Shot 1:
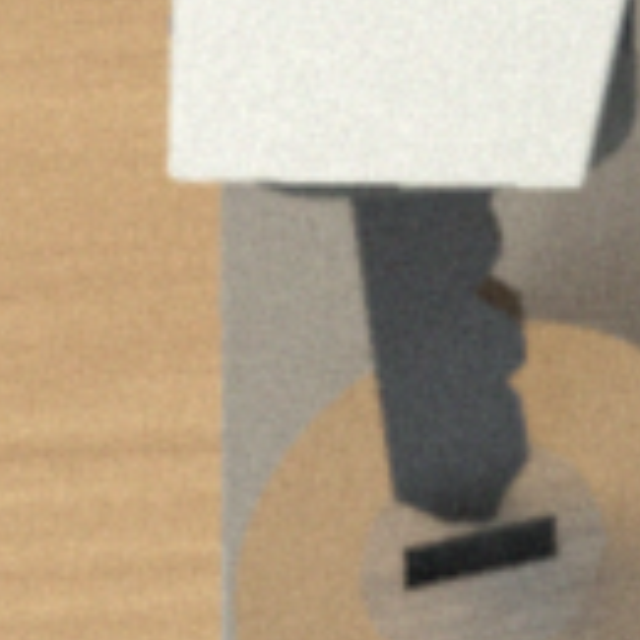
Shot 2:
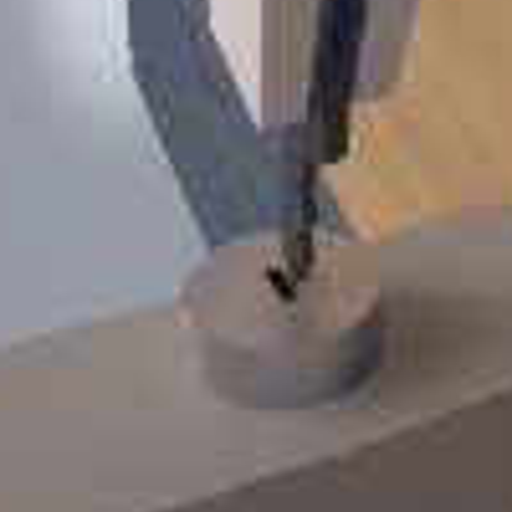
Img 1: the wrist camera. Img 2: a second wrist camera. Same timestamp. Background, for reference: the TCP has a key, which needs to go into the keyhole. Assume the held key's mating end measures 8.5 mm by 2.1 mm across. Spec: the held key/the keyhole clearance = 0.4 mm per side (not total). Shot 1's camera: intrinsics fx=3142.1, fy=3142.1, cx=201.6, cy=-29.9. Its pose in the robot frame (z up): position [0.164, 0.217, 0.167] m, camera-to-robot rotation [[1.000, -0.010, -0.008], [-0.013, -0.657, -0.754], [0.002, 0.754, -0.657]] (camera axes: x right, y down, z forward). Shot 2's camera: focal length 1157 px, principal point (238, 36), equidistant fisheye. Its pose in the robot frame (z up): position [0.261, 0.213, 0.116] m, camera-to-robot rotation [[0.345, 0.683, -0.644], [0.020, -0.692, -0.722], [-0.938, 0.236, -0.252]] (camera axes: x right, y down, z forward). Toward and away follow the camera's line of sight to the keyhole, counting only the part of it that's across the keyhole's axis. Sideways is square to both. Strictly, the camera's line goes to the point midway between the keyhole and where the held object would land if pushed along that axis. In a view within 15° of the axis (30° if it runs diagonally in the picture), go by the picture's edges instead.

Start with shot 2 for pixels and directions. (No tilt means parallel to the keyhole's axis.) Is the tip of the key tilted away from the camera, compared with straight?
Yes
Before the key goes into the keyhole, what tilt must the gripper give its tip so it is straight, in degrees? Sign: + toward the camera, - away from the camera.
+16°
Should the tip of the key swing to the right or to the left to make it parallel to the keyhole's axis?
Right
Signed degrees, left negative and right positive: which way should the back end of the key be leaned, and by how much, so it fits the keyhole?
-6°
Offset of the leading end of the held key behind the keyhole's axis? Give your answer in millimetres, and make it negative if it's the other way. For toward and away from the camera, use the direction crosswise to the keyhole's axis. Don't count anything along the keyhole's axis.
+1.0
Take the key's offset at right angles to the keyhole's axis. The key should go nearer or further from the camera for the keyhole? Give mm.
Nearer, 1.0 mm.
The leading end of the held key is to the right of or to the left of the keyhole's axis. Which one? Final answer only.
Right
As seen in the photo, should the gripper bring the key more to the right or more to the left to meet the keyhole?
It should bring it more to the left.
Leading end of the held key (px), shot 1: (470, 507)
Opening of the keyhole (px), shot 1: (479, 553)
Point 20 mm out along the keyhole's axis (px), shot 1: (346, 372)
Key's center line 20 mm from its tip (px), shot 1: (448, 303)
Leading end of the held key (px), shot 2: (297, 276)
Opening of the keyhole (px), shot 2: (281, 284)
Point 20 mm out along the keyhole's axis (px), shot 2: (267, 173)
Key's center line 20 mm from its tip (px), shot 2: (301, 188)
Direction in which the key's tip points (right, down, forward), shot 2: [0.01, 0.76, 0.64]
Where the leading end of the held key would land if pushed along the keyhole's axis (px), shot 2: (297, 278)
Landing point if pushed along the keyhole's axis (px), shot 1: (474, 512)
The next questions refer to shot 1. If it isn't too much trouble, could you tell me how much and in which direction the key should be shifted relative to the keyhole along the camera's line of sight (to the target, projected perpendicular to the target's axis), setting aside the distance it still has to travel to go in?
2.5 mm toward the camera
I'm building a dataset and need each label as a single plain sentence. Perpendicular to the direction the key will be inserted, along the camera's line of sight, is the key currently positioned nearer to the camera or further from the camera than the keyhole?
It is positioned further from the camera.
